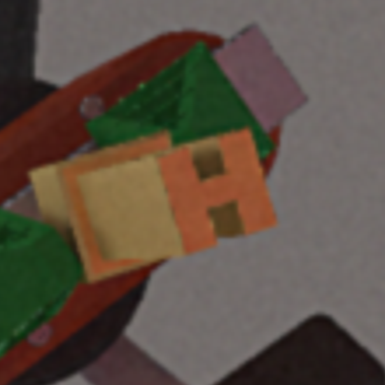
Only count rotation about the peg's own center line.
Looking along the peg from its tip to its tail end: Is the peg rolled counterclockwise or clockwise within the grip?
clockwise
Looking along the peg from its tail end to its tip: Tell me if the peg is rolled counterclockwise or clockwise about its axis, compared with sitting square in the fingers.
counterclockwise
